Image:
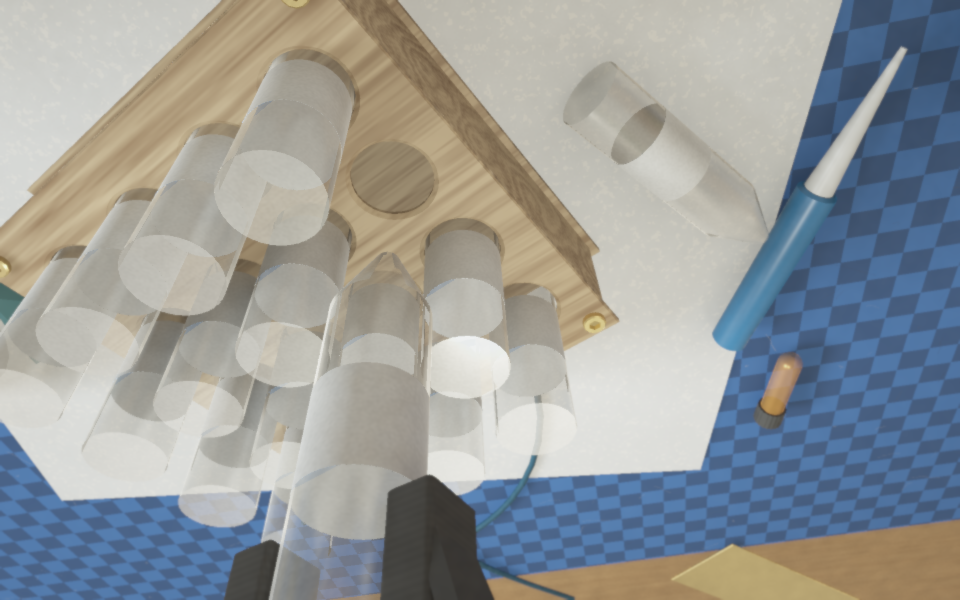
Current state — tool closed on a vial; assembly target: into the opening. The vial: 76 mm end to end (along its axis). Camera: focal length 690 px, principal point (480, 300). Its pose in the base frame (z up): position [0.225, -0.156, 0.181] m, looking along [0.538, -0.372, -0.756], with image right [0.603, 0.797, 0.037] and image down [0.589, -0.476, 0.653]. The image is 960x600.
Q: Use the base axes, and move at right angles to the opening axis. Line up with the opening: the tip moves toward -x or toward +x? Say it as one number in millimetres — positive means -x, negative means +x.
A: 0.8
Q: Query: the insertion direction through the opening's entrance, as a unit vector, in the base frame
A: [0.00, 0.00, -1.00]
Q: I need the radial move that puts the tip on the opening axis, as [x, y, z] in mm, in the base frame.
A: [-0.8, -0.6, 0.0]
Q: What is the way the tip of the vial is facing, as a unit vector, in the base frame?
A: [0.00, 0.01, -1.00]
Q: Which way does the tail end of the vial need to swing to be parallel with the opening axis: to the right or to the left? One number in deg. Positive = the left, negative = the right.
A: -1
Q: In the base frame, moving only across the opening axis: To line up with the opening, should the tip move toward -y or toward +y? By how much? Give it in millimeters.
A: -y, 0.6 mm
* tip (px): (388, 261)
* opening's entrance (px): (392, 181)
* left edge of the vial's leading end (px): (376, 259)
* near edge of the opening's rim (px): (396, 143)
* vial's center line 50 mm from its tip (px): (363, 464)
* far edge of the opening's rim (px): (388, 215)
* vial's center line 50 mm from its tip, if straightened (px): (366, 463)
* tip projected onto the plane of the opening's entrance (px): (396, 182)
